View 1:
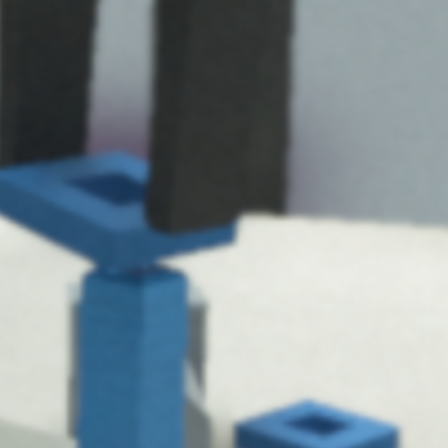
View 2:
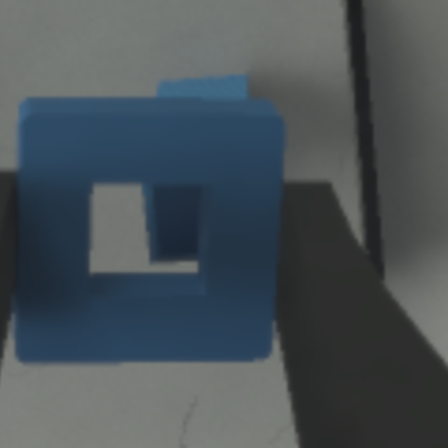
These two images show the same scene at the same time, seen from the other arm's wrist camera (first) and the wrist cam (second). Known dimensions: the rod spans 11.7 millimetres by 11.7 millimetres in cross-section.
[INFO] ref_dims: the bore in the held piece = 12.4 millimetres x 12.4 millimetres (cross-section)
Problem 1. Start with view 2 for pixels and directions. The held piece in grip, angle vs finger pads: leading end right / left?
left

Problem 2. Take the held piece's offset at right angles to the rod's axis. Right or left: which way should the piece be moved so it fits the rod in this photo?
right

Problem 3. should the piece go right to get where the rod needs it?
yes

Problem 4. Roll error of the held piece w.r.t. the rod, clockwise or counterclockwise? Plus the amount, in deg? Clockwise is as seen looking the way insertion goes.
8 degrees clockwise

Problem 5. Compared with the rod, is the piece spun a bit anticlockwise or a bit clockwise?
clockwise

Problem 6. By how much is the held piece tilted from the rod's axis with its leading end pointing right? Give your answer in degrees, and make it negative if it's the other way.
-11

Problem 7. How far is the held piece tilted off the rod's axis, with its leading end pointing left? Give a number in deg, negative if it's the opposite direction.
11

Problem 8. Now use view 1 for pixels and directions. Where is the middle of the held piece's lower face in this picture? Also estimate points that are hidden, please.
[112, 228]

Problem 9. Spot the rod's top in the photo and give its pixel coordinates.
[135, 266]

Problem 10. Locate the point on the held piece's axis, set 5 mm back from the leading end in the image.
[117, 197]

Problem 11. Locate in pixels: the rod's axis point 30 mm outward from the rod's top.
[140, 65]

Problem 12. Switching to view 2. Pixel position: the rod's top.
[196, 214]

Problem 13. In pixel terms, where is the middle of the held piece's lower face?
[143, 219]

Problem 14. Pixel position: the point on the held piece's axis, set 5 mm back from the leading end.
[148, 236]

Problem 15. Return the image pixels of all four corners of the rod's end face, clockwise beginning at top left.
[150, 177], [233, 171], [241, 250], [159, 256]

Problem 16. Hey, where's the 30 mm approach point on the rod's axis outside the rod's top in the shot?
[184, 316]

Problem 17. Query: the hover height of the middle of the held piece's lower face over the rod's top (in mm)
4.9

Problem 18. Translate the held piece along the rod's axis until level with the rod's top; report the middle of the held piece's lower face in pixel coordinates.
[146, 205]

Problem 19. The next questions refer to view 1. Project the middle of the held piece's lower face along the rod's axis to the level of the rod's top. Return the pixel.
[112, 260]

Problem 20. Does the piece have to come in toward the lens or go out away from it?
in
